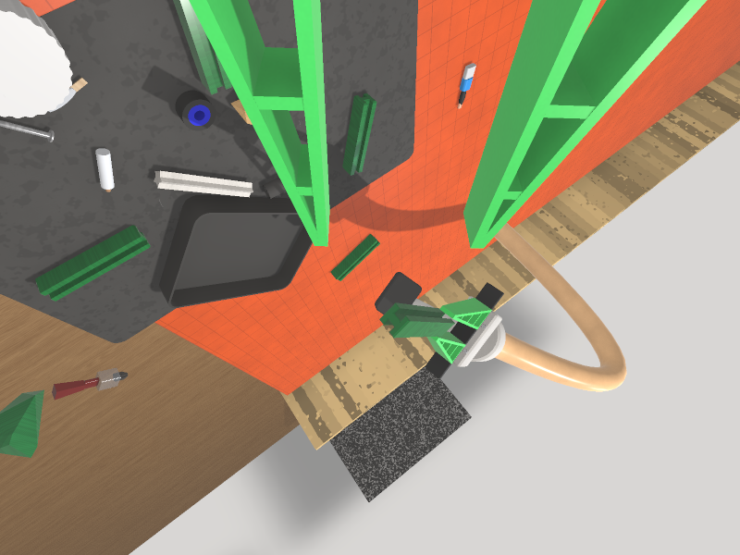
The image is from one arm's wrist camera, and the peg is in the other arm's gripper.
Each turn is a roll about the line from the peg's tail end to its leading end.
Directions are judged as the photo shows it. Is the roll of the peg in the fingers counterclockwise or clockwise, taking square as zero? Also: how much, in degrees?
Clockwise, 12°

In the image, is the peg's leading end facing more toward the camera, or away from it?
Toward

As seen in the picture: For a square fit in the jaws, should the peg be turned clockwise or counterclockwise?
Counterclockwise
